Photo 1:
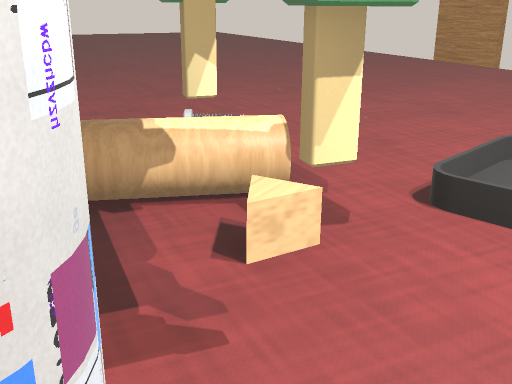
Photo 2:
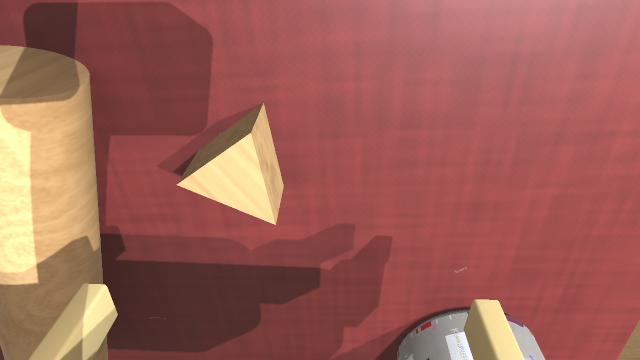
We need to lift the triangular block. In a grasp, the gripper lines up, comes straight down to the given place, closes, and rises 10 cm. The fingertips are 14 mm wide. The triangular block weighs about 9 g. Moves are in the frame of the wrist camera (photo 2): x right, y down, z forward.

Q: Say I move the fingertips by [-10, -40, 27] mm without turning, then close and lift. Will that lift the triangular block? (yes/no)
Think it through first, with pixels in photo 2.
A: Open fingertips: [125, 167] and [411, 177]
Their height above the table: 16 mm
Way in: clear.
The fingers overlap it by 10 mm from their tips.
Width at the pads: 31 mm
Once gripped, the pads press on it about 5° from head-on.
Weight: about 9 g
Center of mass: [242, 164], 4 mm horizontally from the middle of where it's gripped
The pads can hold that.
Answer: yes
